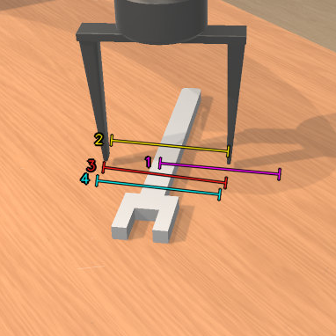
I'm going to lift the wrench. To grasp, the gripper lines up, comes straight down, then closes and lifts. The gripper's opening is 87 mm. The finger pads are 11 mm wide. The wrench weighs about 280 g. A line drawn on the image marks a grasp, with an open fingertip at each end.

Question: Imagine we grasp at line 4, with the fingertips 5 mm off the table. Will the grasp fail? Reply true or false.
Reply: false
